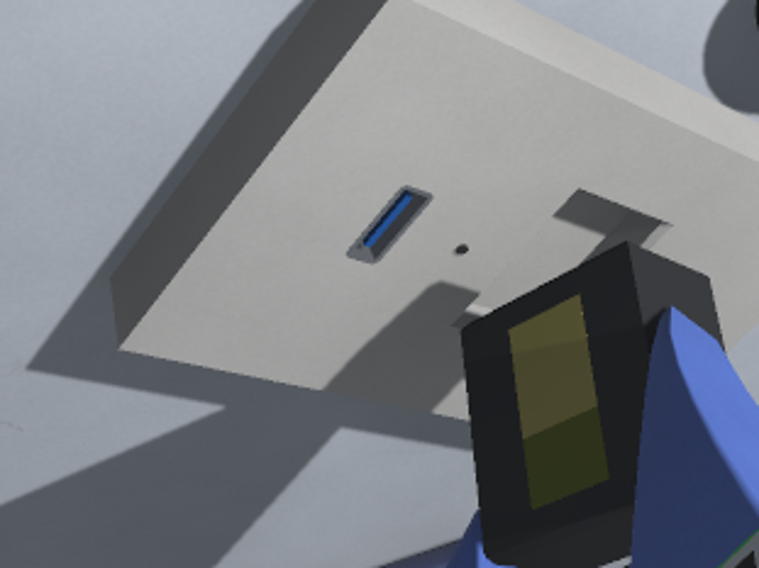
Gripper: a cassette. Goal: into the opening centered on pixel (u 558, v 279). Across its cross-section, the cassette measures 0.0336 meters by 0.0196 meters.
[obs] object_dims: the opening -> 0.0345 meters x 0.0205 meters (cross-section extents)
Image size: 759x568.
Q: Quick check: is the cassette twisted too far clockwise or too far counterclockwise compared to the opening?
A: clockwise

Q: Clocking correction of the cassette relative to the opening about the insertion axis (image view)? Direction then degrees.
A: CCW 4 deg

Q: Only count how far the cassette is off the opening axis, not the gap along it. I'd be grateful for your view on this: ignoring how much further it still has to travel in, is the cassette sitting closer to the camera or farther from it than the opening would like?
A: closer

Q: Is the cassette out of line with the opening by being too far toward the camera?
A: Yes

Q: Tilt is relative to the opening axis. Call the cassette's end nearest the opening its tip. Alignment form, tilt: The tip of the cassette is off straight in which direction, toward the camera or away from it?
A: The tip is off straight by 11° toward the camera.

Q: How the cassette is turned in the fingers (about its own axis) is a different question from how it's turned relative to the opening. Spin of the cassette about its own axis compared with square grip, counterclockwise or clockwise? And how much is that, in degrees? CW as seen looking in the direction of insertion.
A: 0 degrees

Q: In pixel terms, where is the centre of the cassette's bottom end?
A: (582, 297)

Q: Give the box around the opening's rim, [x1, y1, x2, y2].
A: [452, 194, 664, 354]

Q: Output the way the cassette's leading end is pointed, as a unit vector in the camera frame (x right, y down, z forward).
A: [-0.15, -0.86, 0.50]

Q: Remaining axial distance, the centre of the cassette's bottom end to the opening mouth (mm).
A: 17 mm

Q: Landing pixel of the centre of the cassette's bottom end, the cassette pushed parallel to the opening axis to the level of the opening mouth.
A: (548, 220)
